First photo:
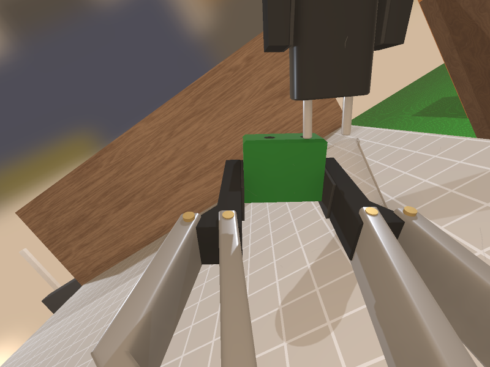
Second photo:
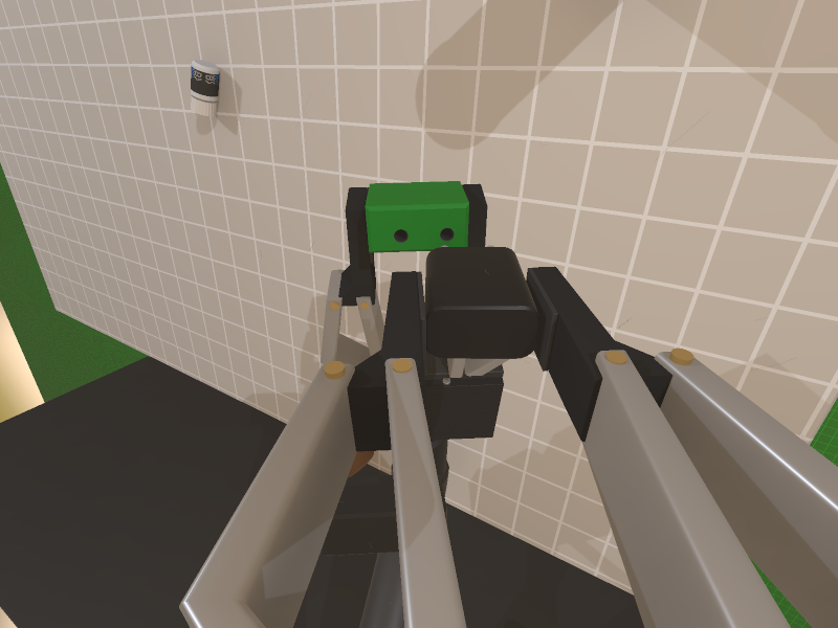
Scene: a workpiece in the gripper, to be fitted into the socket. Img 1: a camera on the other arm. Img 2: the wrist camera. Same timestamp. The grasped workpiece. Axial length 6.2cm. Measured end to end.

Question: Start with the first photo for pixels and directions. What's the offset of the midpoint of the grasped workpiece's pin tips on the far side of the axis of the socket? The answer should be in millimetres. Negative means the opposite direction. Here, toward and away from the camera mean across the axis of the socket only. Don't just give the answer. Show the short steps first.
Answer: The first photo: tip at [326, 136], socket at [287, 137]
The second photo: tip at [467, 249], socket at [424, 235]
Let g be the gap along the axis, d the offset away from the first photo's camera, and s the offset to the right in the first photo
s ≈ 19.1 mm
In the first photo it looks 0.6 mm out along the axis: 0.98 g + 0.18 d - 0.01 s = 0.6
In the second photo it looks 8.1 mm out along the axis: 0.38 g - 0.86 d + 0.33 s = 8.1
Solving: g = 1.1 mm, d = -1.6 mm
=> -1.6
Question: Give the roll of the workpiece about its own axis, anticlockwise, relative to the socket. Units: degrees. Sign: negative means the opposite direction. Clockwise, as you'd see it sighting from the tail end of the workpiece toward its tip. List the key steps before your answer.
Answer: Across its tip, its midline runs from [303, 138] to [349, 134]
Matched to the socket, that would run from [303, 138] to [349, 134]
So it's rolled about 0°
=> 0
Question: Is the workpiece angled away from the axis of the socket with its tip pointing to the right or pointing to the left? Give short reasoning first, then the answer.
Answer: Tip at [326, 136]
50 mm back along its center line: [330, 18]
If it were straight, that would be at [338, 18]
The difference has a component of 7.8 px to the left
At about 2.49 px/mm, that's 7.8 / 2.49 = 3.1 mm
Its tail end leans asin(3.1 / 50) = 4° that way, so its tip points to the right
=> Right
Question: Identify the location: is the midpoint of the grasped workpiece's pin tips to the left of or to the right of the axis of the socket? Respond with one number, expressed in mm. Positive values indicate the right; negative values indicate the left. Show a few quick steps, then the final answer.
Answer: Tip at [326, 136], socket at [287, 137]
Gap along the axis ≈ 1.2 mm
Pushed straight in, it lands at [326, 138]
Its miss has a component of 38.6 px to the right
Scale that way ≈ 2.02 px/mm
Offset = 38.6 / 2.02 = 19.1 mm
=> 19.1
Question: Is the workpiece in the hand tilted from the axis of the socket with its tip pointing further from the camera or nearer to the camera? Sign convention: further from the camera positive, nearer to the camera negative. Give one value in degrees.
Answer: 1
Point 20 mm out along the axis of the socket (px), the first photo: [289, 96]
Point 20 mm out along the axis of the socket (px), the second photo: [426, 255]
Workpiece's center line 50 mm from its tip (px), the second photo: [477, 313]
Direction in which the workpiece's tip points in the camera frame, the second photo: [0.03, -0.54, 0.84]
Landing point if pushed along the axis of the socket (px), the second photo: [466, 248]
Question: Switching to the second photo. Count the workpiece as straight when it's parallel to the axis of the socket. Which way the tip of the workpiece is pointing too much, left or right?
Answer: It points too much to the right.
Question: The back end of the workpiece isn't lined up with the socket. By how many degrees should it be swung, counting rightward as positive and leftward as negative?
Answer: +4°
